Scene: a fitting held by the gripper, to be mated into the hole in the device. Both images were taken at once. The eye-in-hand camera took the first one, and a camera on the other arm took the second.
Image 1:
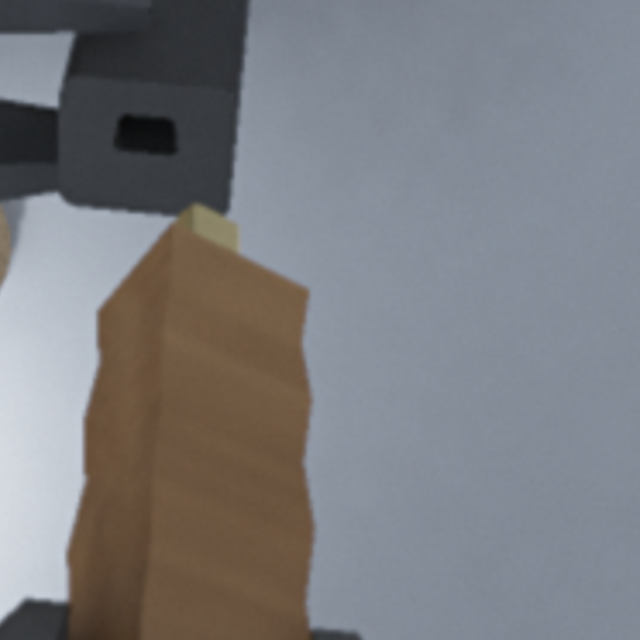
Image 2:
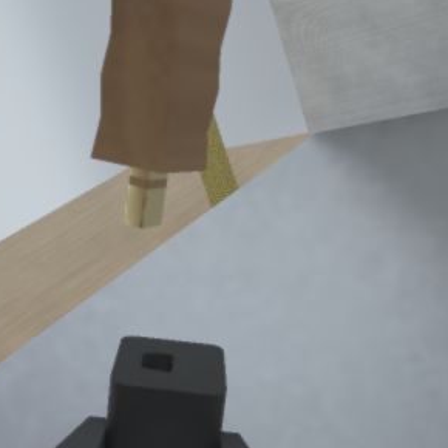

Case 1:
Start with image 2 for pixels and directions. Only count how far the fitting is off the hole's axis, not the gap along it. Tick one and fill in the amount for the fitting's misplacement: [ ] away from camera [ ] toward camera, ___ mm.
Away from camera, 7.4 mm
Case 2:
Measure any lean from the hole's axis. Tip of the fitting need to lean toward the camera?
No
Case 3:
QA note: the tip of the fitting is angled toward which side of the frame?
Left
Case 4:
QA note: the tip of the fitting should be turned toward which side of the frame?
Right
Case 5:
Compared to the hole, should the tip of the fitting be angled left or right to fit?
Right.
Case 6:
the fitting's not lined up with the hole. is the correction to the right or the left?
to the right
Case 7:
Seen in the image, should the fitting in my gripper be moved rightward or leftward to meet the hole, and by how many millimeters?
Rightward, 4.5 mm
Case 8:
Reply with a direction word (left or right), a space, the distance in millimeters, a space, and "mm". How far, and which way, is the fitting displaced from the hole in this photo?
left 4.5 mm
